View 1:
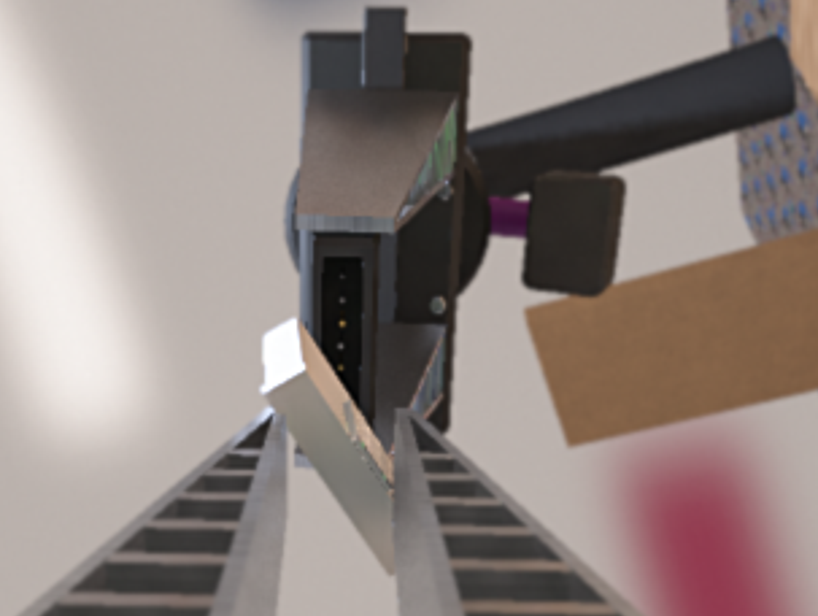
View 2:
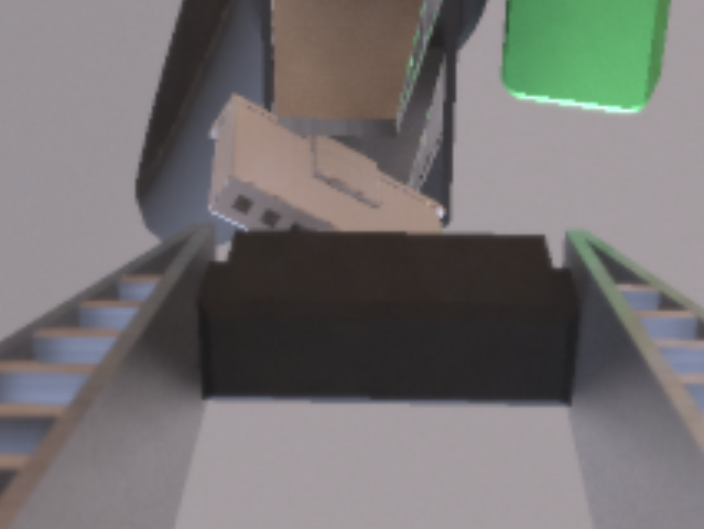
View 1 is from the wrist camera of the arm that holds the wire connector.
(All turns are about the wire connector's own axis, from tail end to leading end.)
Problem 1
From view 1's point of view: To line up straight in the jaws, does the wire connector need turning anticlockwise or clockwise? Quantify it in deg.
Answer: clockwise, 31 degrees
